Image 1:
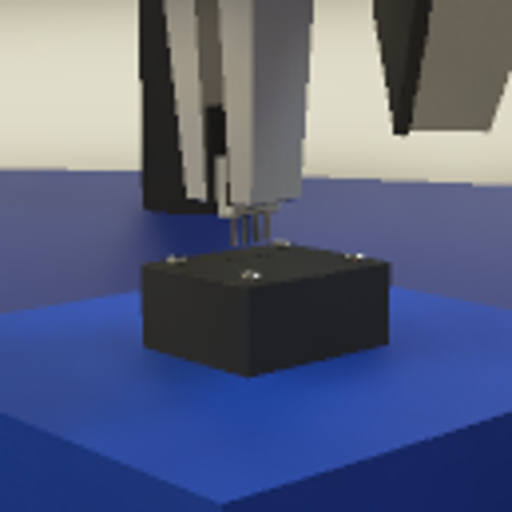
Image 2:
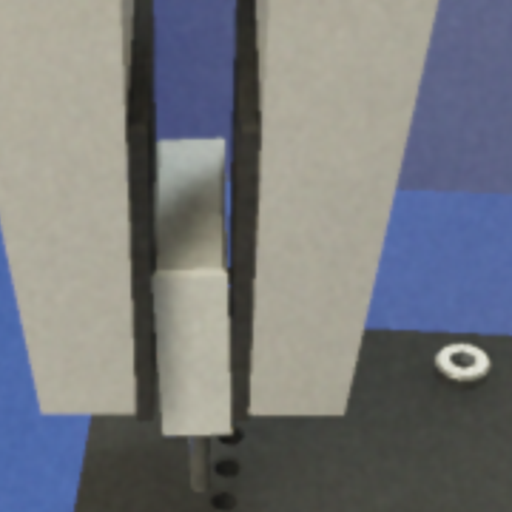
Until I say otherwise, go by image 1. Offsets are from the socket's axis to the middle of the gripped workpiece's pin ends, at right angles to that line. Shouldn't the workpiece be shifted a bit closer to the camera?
Yes

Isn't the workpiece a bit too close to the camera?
No

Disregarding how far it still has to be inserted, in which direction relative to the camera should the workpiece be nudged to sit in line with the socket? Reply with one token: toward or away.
toward
